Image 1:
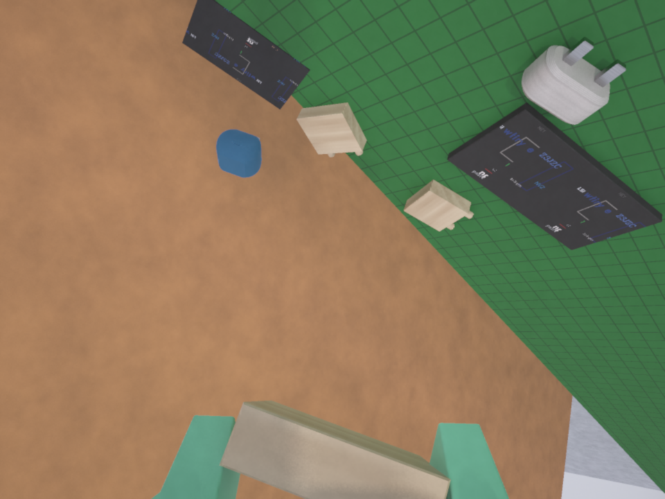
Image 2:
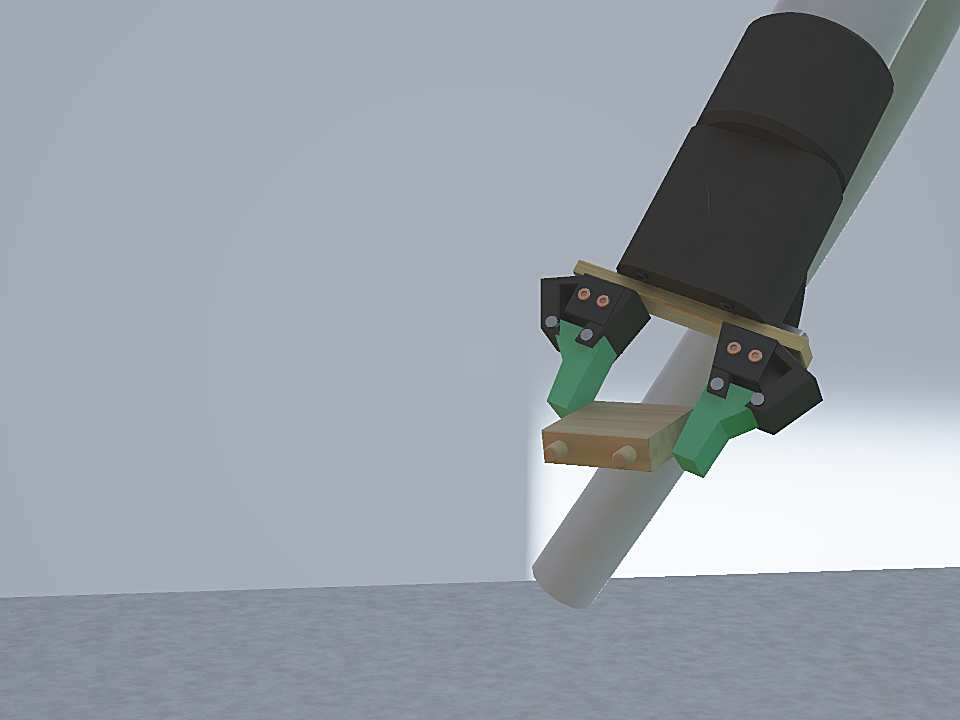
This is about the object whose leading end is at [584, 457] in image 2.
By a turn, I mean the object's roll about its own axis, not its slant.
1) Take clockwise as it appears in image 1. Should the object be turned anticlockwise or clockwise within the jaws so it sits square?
Anticlockwise

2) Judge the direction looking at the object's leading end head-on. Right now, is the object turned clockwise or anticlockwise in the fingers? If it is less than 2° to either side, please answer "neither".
Anticlockwise

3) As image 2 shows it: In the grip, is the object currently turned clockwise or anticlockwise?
Anticlockwise

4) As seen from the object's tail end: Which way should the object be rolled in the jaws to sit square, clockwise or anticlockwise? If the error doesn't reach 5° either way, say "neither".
Anticlockwise
